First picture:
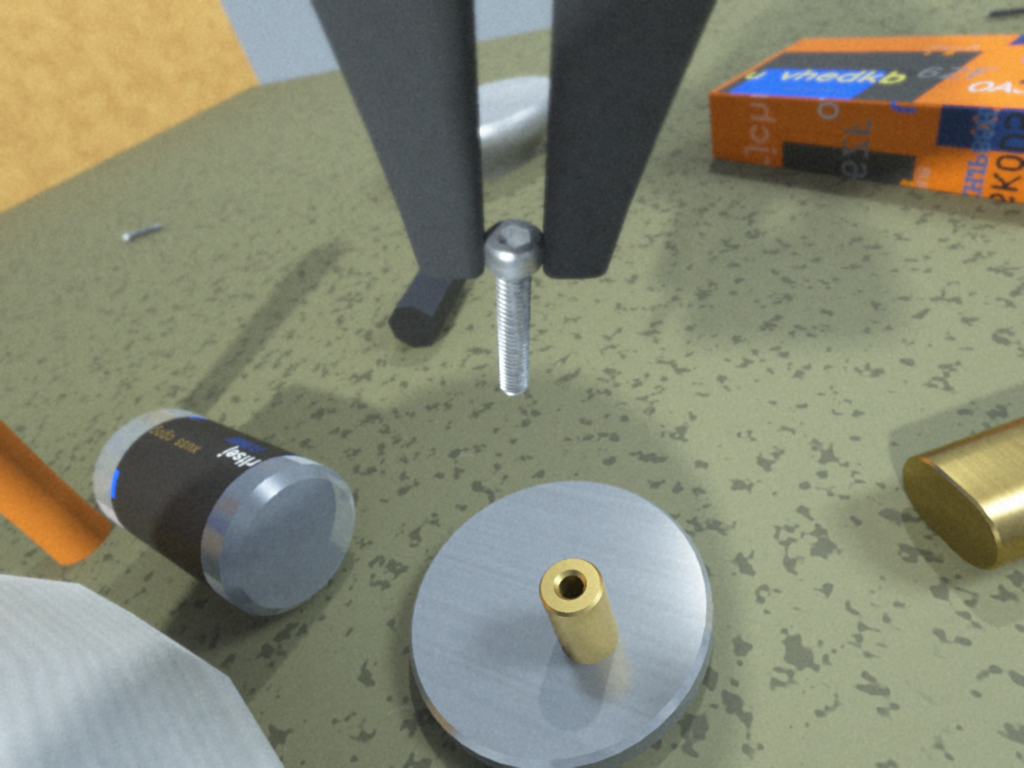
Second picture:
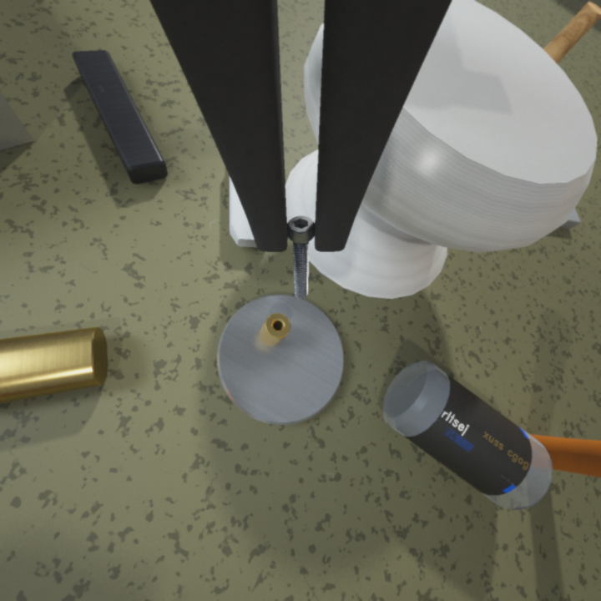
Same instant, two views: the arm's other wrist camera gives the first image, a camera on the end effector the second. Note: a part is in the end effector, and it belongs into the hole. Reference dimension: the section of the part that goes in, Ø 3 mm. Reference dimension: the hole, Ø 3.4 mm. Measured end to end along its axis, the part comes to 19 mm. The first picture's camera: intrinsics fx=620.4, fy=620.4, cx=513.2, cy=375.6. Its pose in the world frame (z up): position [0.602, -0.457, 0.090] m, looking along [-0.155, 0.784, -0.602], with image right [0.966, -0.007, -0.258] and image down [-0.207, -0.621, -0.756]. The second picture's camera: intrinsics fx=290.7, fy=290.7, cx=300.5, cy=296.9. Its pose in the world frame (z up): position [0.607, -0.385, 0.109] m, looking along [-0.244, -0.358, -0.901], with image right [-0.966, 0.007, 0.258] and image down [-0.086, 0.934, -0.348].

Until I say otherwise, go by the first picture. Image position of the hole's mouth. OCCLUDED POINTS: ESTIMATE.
(570, 584)
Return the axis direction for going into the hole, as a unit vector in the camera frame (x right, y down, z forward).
[0.26, 0.76, 0.60]
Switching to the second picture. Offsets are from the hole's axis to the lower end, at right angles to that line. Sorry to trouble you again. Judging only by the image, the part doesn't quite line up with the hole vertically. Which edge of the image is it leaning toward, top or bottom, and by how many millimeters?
Bottom, 1.9 mm
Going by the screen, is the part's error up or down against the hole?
The error is down on the screen.
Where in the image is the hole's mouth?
(278, 325)
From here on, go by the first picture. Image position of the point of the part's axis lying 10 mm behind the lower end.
(513, 318)
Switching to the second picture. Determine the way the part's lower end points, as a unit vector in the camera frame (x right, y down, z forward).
[0.00, 0.59, 0.81]
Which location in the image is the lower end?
(300, 293)
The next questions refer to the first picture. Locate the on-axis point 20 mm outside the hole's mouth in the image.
(533, 485)
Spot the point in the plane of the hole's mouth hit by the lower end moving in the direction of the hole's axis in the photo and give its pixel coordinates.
(578, 570)
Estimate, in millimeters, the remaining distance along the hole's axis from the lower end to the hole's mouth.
33.2 mm
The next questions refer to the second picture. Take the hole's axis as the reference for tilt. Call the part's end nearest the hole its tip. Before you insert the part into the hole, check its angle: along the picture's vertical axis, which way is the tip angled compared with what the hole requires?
Down
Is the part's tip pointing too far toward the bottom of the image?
Yes
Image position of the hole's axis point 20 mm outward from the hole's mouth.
(292, 305)
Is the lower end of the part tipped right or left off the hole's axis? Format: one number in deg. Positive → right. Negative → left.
14
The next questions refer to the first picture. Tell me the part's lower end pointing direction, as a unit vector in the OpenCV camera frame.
[0.00, 0.59, 0.81]
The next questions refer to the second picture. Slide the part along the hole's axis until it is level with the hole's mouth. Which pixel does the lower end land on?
(274, 330)
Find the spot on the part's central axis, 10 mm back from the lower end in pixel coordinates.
(300, 262)
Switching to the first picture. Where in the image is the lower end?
(513, 384)
